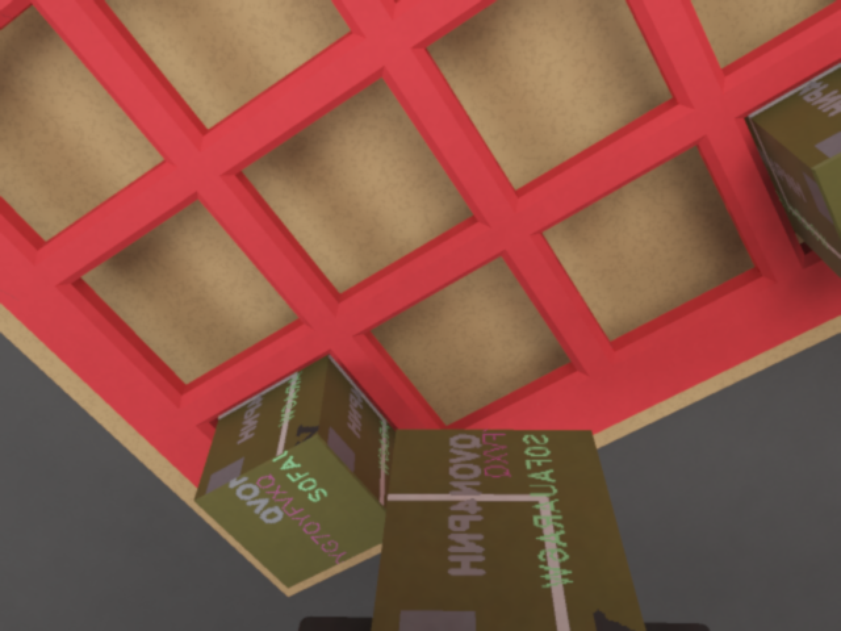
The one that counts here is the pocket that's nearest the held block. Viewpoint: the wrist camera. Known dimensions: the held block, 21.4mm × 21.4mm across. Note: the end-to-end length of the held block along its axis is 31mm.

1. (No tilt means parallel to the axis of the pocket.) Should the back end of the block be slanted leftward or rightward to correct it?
It should be slanted rightward.
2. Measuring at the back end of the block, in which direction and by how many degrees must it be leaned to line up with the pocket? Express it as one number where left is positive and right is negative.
-3°
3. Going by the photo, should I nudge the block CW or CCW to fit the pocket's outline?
Nudge it 31° CCW.
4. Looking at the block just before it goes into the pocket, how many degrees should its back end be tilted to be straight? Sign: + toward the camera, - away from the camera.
-6°
